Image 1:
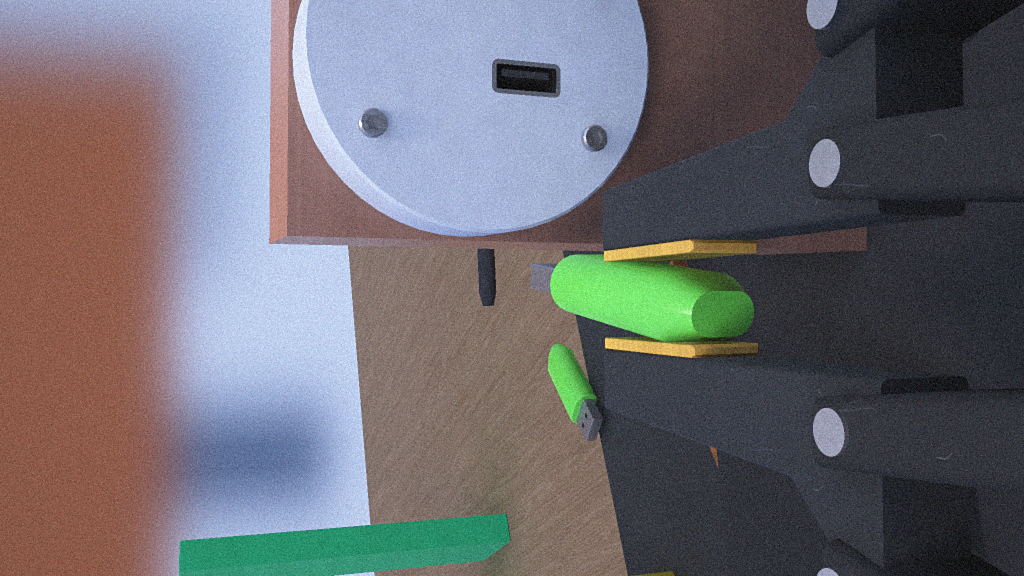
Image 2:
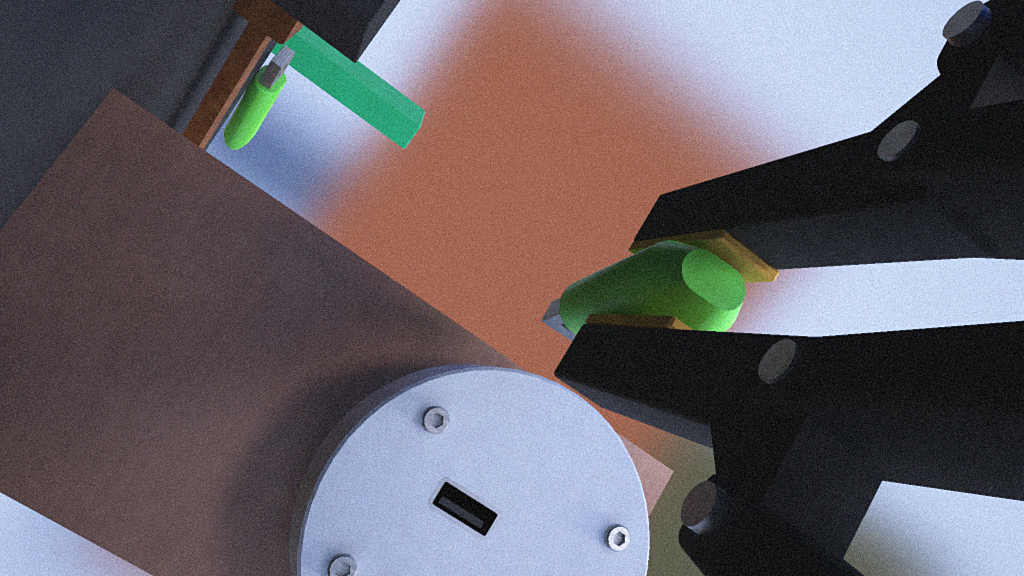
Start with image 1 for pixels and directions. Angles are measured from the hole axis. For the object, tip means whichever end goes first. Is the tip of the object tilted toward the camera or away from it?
toward
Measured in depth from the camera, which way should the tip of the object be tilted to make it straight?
Away from the camera
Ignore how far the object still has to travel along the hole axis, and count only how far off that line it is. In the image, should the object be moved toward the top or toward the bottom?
Top
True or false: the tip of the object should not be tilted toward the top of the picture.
True
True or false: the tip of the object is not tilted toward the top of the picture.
False
